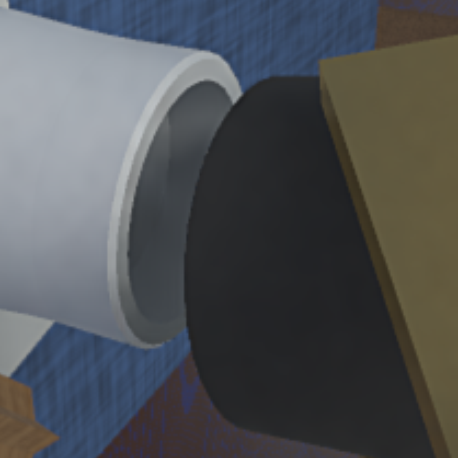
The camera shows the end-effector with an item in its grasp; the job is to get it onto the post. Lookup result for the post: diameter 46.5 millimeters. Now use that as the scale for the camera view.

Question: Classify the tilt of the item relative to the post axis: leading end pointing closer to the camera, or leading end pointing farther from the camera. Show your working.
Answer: Leading end at (275,252)
10 mm back along its center line: (341,259)
If it were straight, that would be at (343,269)
The difference has a component of 2.8 px closer to the camera
At about 2.01 px/mm, that's 2.8 / 2.01 = 1.4 mm
Its tail end leans asin(1.4 / 10) = 8° that way, so its leading end points farther from the camera
=> farther
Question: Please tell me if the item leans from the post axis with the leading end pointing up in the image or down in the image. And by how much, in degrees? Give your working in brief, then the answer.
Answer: Leading end at (275,252)
10 mm back along its center line: (341,259)
If it were straight, that would be at (343,269)
The difference has a component of 9.1 px up in the image
At about 7.23 px/mm, that's 9.1 / 7.23 = 1.3 mm
Its tail end leans asin(1.3 / 10) = 7° that way, so its leading end points down in the image
=> down, 7°
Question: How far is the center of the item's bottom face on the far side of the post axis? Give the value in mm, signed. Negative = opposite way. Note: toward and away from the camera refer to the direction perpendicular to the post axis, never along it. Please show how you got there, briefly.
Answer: Leading end at (275,252), post at (187,203)
Gap along the axis ≈ 16.3 mm
Pushed straight on, it lands at (172,227)
Its miss has a component of 9.2 px closer to the camera
Scale that way ≈ 2.63 px/mm
Offset = 9.2 / 2.63 = 3.5 mm
=> -3.5
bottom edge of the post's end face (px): (154,344)
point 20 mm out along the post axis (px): (313,232)
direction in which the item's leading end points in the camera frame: [-0.77, -0.05, 0.63]
